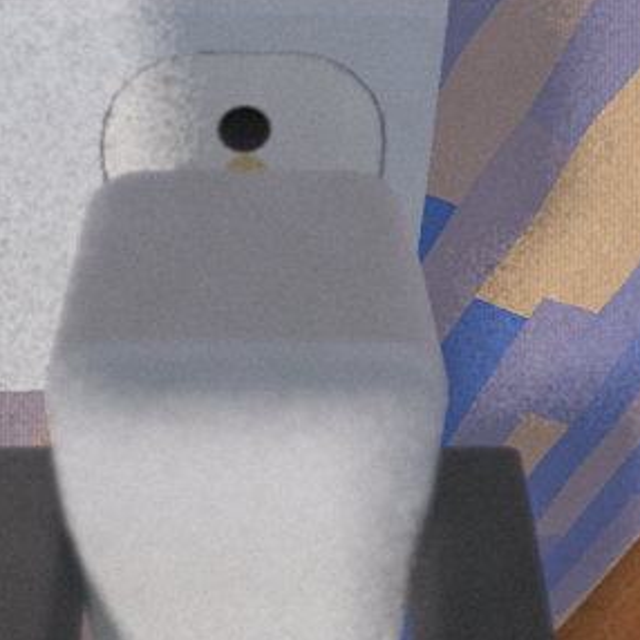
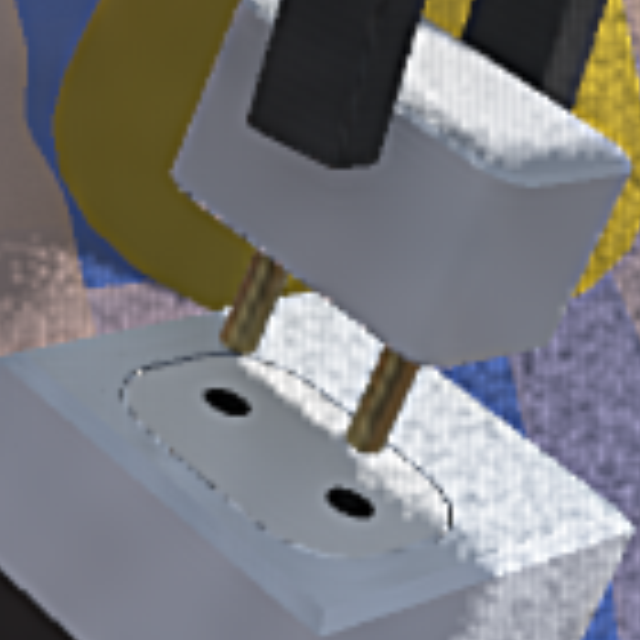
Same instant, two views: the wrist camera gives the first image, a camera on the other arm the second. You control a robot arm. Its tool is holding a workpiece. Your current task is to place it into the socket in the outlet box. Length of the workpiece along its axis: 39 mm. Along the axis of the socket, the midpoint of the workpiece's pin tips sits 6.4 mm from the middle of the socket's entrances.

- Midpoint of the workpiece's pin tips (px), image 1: [246, 254]
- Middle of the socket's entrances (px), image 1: [243, 210]
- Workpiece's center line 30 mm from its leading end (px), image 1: [246, 470]
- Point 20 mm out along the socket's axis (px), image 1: [252, 326]
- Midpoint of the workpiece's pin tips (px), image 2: [298, 395]
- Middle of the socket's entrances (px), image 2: [287, 451]
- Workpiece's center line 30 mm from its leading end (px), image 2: [405, 151]
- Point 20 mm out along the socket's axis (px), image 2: [352, 295]
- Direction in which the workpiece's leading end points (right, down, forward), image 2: [-0.34, 0.86, 0.37]
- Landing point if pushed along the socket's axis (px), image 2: [277, 444]
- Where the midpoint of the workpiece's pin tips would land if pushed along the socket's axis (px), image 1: [243, 221]
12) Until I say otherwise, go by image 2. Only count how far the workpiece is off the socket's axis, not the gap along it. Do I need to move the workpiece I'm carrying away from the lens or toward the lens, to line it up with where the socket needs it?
I need to move it toward the lens.
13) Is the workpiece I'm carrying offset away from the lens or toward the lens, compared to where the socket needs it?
It's offset away from the lens.
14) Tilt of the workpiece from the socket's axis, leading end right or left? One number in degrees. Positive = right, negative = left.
-1
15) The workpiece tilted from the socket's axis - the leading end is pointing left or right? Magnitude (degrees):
Left, 1°
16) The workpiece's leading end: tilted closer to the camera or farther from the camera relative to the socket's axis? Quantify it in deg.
Closer, 2°
